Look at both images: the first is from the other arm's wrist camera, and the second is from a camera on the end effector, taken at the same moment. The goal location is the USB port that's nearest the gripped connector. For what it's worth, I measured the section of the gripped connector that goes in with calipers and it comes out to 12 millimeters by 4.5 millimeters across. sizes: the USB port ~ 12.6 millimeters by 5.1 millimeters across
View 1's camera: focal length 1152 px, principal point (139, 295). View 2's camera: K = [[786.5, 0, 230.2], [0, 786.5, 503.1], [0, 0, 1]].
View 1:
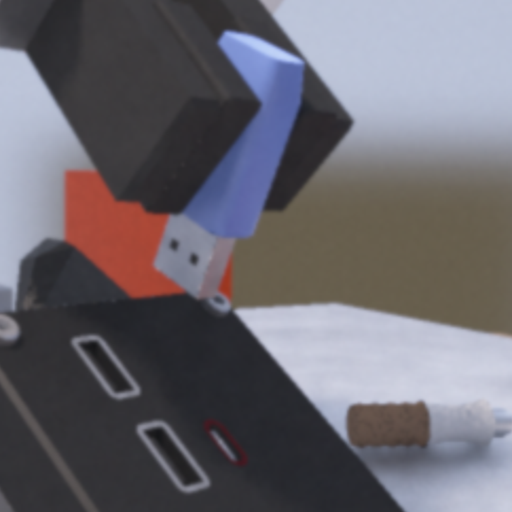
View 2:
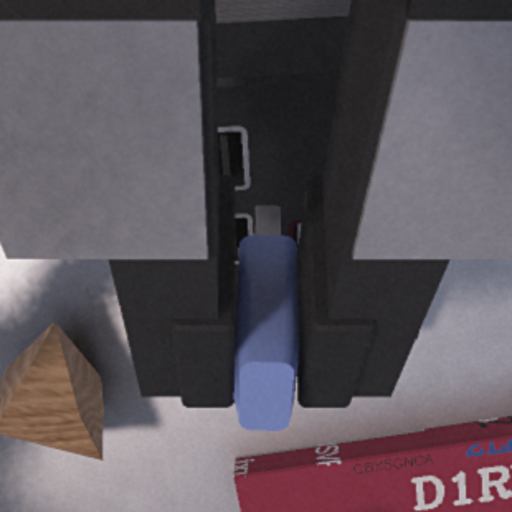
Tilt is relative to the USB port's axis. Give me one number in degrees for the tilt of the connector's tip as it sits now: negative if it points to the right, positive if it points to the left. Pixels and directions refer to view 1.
-12.0°
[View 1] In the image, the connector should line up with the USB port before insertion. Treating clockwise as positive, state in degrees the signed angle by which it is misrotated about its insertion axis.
+4.0°
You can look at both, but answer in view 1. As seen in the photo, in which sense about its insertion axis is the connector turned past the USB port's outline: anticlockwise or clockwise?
clockwise
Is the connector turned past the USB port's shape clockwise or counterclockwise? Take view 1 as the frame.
clockwise
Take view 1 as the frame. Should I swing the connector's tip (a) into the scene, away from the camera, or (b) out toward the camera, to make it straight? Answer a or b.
a
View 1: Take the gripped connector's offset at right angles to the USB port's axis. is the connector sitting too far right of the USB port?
yes
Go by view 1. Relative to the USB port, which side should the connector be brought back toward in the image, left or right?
Left
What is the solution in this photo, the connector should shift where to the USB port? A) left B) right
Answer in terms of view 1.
A
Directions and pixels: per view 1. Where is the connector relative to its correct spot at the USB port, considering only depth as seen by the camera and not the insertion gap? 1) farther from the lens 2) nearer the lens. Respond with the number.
1
